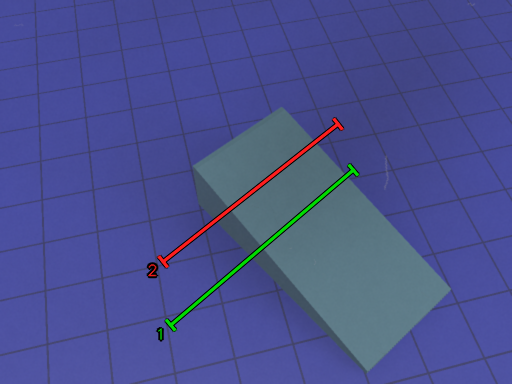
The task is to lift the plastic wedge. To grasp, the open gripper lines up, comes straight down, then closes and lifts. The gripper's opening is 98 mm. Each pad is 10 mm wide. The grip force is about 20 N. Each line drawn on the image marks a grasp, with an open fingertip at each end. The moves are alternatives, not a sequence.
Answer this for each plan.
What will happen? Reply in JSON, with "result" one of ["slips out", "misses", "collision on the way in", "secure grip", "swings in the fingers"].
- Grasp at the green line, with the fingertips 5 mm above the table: {"result": "secure grip"}
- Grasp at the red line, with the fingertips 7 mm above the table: {"result": "secure grip"}
